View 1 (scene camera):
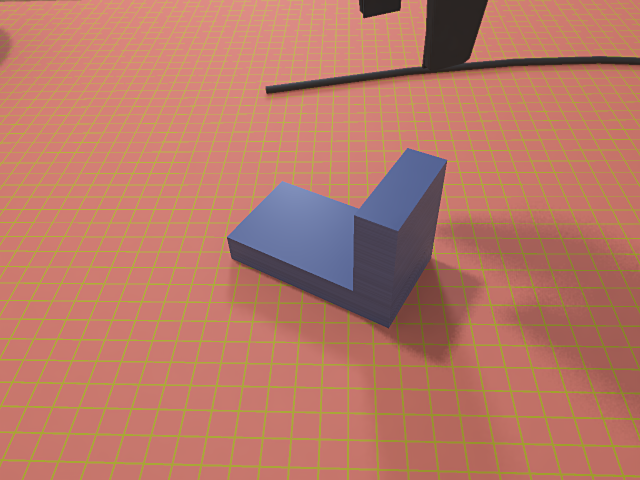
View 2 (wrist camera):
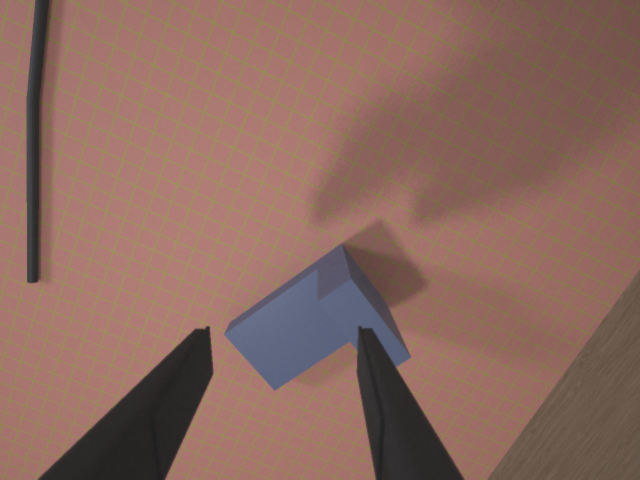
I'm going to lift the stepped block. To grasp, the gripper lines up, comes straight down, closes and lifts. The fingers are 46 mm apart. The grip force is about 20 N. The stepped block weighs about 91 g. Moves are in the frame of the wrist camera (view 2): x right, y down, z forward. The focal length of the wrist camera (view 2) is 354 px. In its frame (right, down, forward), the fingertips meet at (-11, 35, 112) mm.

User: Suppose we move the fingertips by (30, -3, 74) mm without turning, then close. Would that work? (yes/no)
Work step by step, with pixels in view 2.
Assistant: Open fingertips: (311, 300) and (399, 300)
Their height above the table: 30 mm
Way in: clear.
The fingers overlap it by 29 mm from their tips.
Width at the pads: 35 mm
Once gripped, the pads press on it head-on.
Weight: about 91 g
Center of mass: (325, 315), 21 mm horizontally from the middle of where it's gripped
The pads can hold that.
Answer: yes
